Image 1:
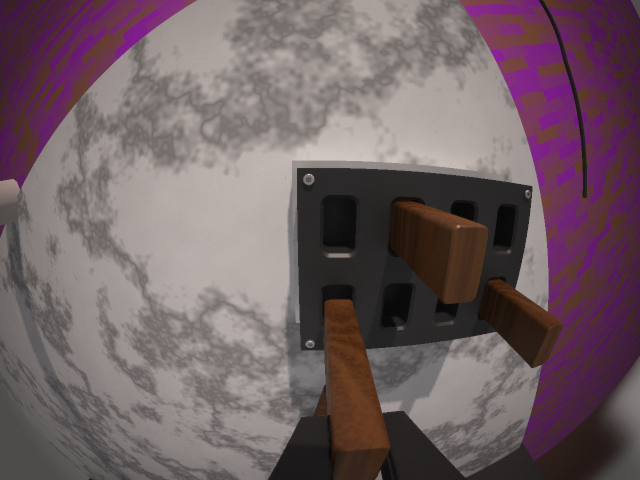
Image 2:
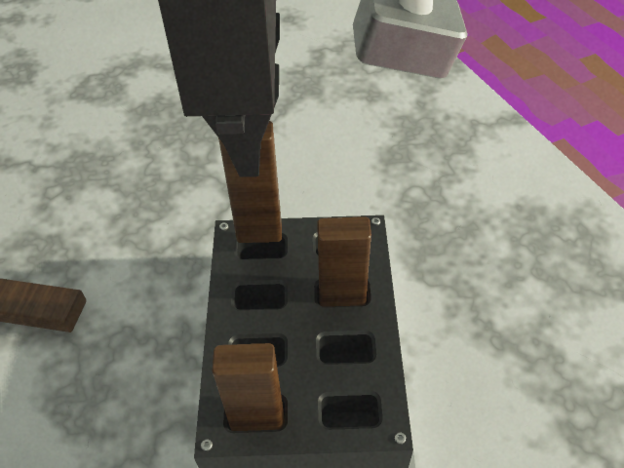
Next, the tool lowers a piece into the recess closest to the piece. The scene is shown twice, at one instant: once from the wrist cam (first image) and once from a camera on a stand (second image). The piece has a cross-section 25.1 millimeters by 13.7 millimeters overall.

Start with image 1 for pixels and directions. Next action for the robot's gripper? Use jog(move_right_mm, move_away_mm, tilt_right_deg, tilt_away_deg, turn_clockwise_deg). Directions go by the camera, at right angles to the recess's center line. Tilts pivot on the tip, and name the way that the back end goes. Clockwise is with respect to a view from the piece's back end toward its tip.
jog(0.7, 0.1, 0, 0, 0)
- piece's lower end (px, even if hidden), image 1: [337, 321]
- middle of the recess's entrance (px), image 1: [337, 310]
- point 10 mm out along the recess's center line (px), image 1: [338, 320]
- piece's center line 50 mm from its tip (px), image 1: [348, 398]
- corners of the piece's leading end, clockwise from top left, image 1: [325, 300], [351, 299], [348, 340], [324, 340]
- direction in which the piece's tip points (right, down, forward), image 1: [0.00, -0.25, 0.97]
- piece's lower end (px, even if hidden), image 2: [259, 233]
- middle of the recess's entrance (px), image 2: [261, 245]
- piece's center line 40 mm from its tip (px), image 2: [252, 184]
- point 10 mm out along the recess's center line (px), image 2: [259, 235]
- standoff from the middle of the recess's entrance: 11 mm
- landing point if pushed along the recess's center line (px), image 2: [261, 244]
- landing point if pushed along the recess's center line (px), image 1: [336, 310]
